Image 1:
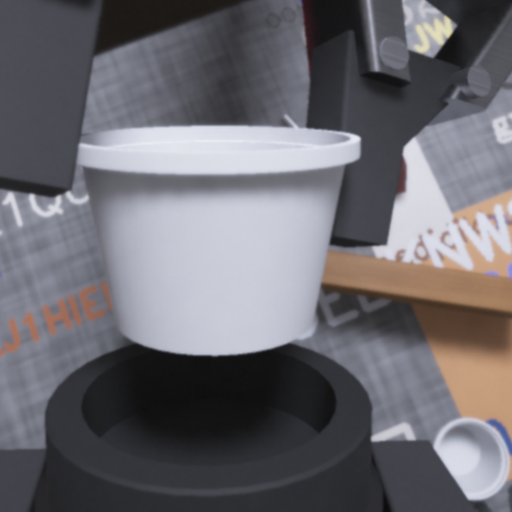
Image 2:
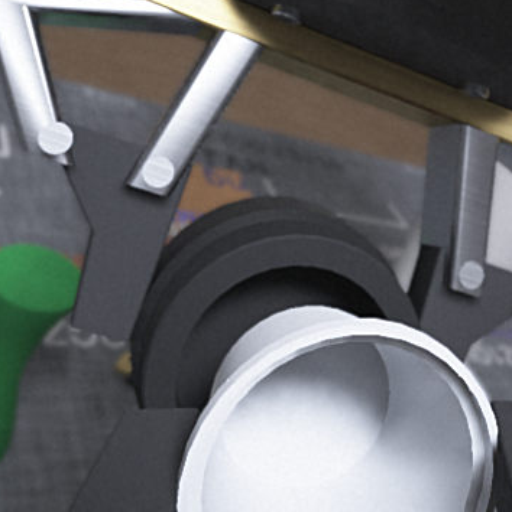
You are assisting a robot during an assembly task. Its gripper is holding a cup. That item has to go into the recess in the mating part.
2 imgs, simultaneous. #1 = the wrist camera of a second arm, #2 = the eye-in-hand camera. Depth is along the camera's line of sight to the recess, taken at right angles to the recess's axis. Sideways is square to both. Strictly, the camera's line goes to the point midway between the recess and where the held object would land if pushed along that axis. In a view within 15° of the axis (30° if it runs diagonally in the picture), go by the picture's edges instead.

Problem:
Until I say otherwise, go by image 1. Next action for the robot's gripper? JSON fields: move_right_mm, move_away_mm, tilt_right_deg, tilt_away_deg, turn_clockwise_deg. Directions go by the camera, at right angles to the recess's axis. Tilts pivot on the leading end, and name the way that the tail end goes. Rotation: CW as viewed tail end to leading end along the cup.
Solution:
{"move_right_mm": -0.7, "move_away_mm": 1.3, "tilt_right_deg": 0, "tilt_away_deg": 0, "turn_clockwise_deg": 0}
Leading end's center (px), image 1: (214, 314)
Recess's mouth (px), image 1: (209, 393)
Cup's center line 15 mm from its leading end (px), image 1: (214, 195)
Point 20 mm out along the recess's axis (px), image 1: (208, 240)
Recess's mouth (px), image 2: (290, 376)
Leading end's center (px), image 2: (305, 398)
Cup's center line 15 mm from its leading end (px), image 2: (332, 455)
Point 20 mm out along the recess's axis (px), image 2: (322, 443)
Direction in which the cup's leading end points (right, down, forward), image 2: [-0.29, -0.05, 0.96]
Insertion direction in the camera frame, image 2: [-0.29, -0.05, 0.96]
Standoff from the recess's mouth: 10.9 mm
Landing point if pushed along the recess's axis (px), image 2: (289, 366)
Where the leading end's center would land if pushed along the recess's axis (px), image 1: (215, 398)
